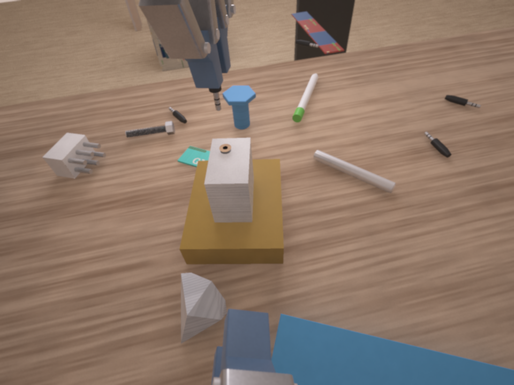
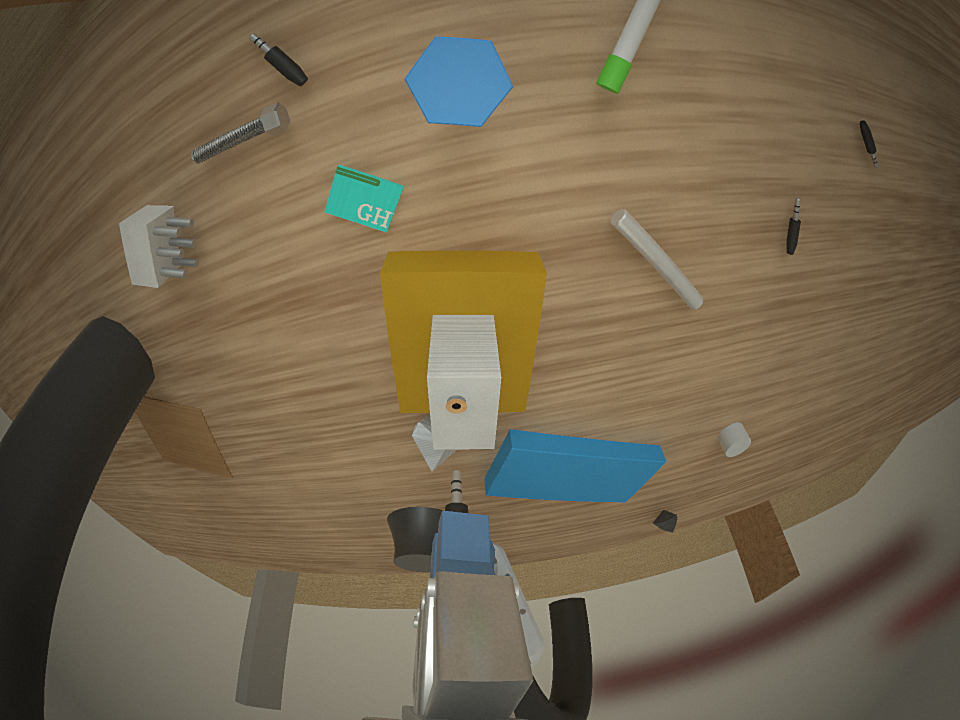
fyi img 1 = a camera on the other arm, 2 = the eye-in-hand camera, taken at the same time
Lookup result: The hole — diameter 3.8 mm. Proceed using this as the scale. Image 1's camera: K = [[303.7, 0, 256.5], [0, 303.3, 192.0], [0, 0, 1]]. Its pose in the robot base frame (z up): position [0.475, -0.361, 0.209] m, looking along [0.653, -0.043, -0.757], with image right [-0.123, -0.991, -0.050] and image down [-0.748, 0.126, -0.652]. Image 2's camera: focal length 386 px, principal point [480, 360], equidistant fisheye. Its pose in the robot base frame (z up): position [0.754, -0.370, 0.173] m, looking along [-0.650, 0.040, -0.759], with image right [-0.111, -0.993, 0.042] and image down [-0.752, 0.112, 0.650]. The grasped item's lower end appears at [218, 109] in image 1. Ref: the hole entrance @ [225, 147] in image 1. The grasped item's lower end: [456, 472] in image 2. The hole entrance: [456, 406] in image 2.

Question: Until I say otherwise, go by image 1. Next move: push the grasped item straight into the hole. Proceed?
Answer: Yes. It's lined up and straight, so slide it straight in.
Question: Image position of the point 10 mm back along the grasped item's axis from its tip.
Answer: [216, 95]
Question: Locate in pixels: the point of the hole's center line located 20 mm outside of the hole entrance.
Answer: [221, 124]
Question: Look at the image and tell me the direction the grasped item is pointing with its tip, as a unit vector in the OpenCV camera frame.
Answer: [0.05, 0.65, 0.76]
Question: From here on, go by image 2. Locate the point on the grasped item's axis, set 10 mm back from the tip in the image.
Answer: [456, 497]
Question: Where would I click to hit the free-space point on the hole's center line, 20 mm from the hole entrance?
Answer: [456, 446]
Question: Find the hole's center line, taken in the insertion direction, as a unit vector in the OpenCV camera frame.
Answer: [-0.04, -0.65, 0.76]
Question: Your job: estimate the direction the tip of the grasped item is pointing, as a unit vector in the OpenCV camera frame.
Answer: [-0.04, -0.65, 0.76]
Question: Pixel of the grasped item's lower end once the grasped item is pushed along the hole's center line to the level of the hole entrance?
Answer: [456, 406]
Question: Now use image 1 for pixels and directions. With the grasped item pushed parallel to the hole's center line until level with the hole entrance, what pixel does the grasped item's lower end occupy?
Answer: [225, 147]
